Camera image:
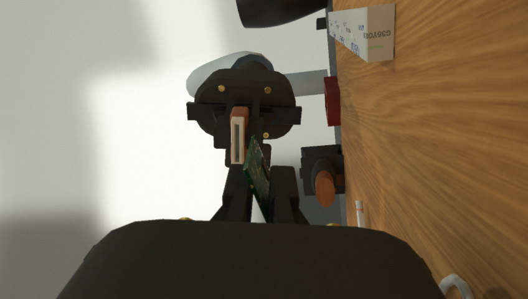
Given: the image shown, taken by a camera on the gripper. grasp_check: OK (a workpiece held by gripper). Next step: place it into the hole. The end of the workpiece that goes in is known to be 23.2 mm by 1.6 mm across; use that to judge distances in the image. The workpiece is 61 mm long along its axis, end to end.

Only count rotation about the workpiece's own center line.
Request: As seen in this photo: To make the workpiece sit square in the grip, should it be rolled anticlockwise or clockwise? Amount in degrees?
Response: Clockwise, 24 deg
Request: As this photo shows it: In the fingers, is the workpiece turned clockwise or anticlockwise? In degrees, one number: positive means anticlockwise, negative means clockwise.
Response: +24
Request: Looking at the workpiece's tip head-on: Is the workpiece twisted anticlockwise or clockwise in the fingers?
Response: Clockwise
